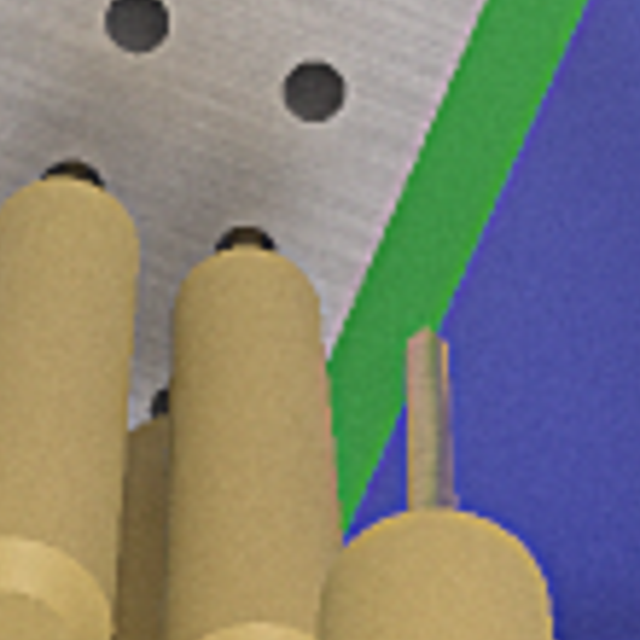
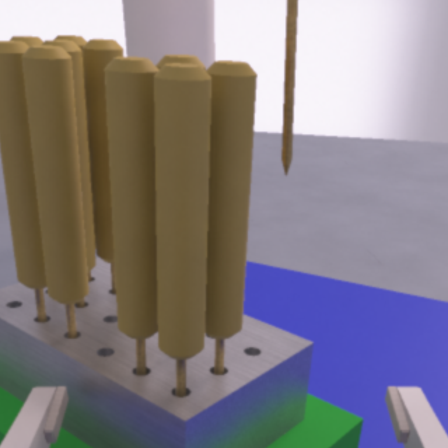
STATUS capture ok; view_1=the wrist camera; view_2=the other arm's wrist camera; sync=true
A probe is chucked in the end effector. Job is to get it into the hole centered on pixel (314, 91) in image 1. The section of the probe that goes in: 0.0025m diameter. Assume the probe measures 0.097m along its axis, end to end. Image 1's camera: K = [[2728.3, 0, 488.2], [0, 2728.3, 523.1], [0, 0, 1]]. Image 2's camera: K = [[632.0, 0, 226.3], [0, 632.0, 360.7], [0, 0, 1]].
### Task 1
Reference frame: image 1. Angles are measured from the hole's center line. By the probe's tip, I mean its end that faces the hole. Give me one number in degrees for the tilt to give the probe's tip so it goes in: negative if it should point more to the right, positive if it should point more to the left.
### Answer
+3°
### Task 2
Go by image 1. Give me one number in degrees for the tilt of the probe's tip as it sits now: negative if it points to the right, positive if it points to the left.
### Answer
-3°
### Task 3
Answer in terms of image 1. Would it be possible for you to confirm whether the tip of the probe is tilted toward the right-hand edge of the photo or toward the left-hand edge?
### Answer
It is tilted toward the right-hand edge.
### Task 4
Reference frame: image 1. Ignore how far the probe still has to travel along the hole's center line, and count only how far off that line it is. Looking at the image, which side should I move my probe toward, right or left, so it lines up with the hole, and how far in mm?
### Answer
Left, 5.0 mm
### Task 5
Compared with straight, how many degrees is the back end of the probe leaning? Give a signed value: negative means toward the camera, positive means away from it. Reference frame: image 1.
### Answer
-2°
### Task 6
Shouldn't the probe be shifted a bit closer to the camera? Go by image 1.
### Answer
Yes
